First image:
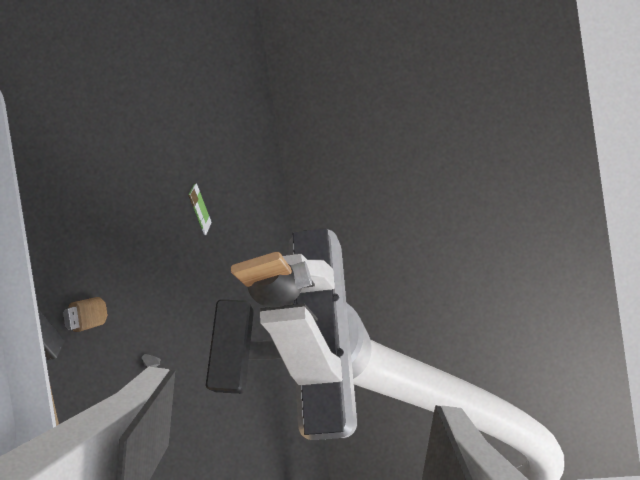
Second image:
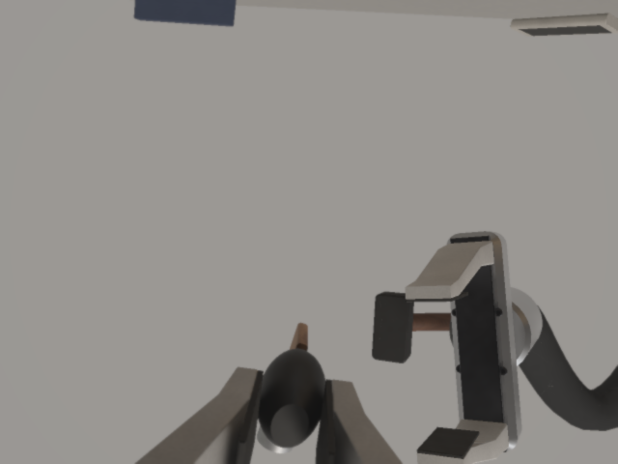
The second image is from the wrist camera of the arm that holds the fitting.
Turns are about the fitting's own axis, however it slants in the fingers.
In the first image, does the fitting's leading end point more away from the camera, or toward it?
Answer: toward
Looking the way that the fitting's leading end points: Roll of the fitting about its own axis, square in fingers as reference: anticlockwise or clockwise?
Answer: clockwise
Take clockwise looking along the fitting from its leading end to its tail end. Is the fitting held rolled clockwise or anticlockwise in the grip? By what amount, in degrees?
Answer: 10° anticlockwise
